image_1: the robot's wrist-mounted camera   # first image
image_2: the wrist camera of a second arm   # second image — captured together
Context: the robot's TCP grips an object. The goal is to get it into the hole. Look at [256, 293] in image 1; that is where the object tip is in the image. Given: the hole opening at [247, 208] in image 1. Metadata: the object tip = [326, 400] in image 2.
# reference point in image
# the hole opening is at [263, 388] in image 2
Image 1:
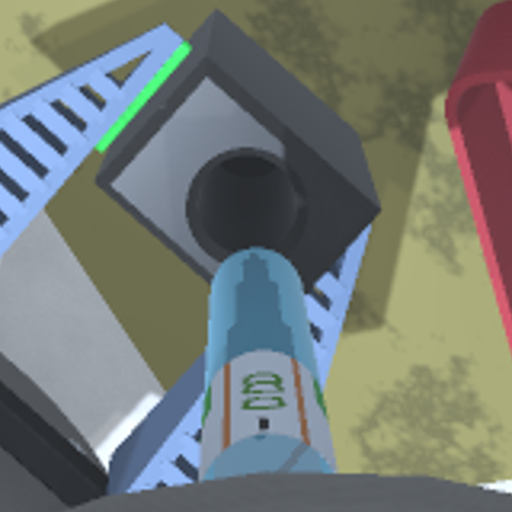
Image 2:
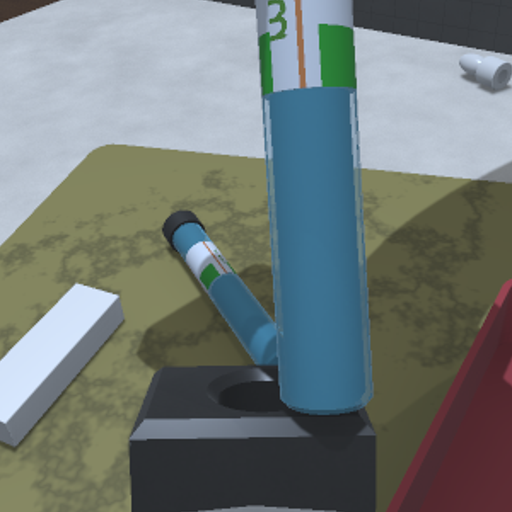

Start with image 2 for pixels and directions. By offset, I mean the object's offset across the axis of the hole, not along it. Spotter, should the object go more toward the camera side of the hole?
No
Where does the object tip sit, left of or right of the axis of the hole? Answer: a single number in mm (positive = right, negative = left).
11
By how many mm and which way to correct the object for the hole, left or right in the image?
11 mm left
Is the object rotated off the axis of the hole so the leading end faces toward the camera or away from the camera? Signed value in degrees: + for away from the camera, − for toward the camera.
-5
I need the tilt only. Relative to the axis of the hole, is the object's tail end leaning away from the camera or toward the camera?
Away
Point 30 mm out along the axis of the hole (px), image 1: [244, 276]
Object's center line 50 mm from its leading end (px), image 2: [308, 97]
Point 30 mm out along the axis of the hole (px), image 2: [260, 223]
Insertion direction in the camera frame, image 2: [0.02, 0.99, 0.14]
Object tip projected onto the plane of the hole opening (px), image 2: [326, 408]
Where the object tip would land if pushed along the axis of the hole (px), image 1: [256, 290]
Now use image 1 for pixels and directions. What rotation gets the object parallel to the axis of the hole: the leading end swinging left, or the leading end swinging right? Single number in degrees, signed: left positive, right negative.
-1
